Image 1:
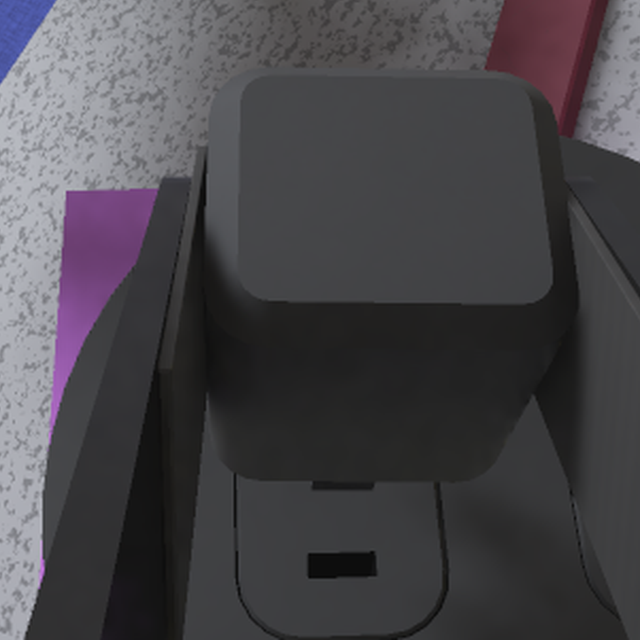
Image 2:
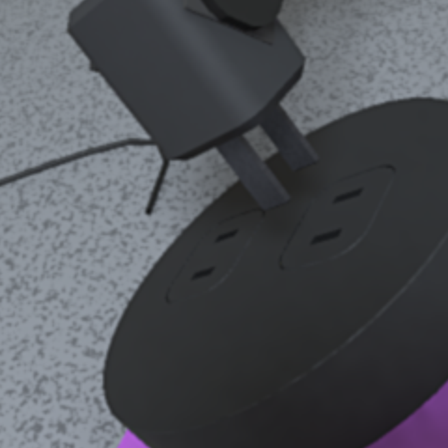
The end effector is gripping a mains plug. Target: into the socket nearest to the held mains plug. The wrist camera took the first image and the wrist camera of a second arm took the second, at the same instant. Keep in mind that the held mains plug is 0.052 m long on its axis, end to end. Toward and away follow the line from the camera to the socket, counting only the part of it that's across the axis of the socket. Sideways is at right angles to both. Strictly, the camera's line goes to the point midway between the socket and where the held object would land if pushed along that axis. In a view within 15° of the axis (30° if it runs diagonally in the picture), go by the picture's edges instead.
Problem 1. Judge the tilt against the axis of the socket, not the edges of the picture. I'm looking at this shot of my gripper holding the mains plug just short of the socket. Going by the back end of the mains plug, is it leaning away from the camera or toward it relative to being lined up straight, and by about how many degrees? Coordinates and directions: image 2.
Away from the camera, 3°

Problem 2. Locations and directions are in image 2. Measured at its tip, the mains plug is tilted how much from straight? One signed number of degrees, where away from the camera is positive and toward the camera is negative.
-3°

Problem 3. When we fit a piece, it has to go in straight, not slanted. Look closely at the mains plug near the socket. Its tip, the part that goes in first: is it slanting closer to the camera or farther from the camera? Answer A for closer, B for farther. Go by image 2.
A

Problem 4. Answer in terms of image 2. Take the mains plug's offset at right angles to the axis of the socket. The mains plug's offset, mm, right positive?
-3.1 mm

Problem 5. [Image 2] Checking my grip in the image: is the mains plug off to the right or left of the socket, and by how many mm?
Left, 3.1 mm

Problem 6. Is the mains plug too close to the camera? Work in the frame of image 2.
Yes.

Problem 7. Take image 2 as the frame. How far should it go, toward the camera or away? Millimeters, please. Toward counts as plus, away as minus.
-3.5 mm
